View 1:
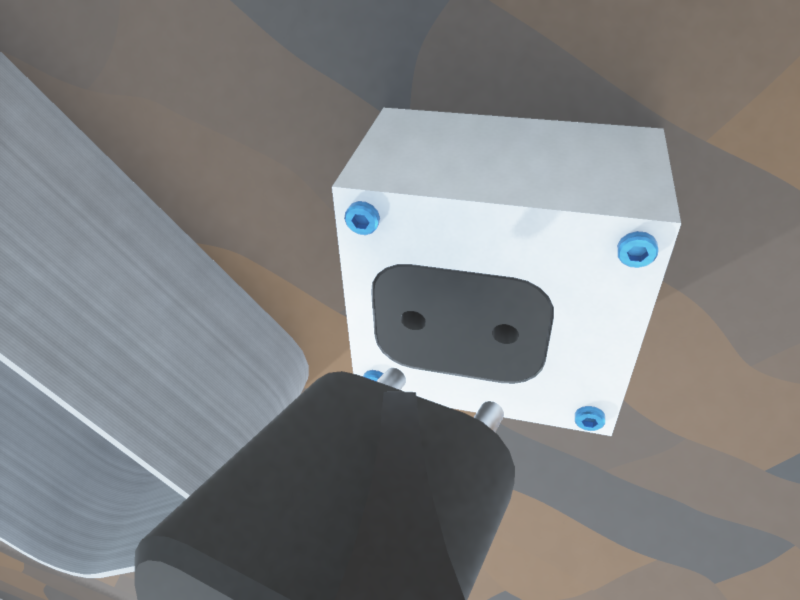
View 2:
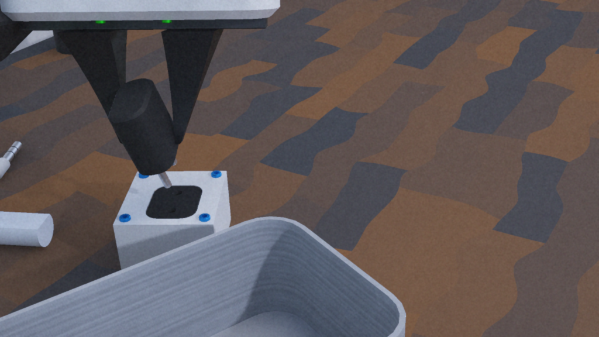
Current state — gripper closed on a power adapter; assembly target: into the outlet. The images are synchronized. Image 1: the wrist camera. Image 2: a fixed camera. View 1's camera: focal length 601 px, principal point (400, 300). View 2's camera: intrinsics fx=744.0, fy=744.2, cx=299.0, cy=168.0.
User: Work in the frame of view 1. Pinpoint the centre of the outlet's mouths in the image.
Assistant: (458, 327)

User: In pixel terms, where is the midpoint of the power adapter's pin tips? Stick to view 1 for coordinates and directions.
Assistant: (443, 392)

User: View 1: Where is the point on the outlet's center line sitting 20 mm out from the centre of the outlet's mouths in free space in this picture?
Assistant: (439, 401)

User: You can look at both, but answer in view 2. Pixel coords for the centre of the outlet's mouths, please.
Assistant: (174, 201)

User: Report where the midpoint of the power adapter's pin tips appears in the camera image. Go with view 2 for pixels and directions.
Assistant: (171, 174)

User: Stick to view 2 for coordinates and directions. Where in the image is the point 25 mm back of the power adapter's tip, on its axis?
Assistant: (153, 141)

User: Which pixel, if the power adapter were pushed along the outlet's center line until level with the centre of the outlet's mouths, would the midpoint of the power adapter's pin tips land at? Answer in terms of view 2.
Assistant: (174, 201)

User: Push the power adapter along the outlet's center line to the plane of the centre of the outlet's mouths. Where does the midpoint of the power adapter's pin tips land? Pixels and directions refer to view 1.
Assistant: (459, 328)

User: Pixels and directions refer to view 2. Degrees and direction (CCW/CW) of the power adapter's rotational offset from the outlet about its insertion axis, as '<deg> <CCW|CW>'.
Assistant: 2 CW

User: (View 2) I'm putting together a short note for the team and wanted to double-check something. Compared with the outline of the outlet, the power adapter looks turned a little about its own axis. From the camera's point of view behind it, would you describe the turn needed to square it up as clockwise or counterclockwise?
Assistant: Counterclockwise

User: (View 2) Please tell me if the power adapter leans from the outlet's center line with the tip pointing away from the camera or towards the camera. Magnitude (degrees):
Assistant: 8° away

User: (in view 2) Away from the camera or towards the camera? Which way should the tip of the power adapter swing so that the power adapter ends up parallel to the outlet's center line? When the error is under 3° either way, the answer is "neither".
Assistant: towards

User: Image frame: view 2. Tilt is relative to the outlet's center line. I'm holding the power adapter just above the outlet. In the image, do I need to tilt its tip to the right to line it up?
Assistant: No

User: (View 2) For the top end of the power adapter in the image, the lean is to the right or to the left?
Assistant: left

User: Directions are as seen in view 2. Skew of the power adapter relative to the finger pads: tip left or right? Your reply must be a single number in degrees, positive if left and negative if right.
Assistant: -14

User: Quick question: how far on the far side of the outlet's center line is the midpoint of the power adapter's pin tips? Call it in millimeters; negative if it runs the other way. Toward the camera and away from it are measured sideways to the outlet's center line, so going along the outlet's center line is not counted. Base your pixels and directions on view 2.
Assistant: +0.2
